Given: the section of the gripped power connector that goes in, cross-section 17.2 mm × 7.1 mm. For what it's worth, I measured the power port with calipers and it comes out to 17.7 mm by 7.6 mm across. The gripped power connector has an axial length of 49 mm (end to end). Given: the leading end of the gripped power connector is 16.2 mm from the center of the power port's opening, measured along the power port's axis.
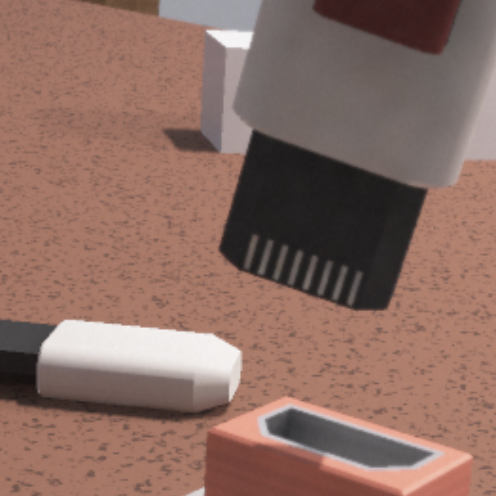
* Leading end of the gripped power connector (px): (303, 279)
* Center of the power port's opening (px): (340, 440)
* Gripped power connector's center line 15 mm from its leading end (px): (348, 136)
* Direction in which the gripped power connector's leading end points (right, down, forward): [-0.32, 0.87, 0.37]
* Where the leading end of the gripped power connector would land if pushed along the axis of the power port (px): (292, 434)

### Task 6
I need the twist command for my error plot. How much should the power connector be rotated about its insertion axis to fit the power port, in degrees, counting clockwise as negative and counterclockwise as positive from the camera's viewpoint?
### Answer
-25°

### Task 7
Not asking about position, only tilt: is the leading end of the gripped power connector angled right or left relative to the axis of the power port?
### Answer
Left

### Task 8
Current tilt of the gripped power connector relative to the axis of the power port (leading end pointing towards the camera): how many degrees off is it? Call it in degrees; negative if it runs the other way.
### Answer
-5

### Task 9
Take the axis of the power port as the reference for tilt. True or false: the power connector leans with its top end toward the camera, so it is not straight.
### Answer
True
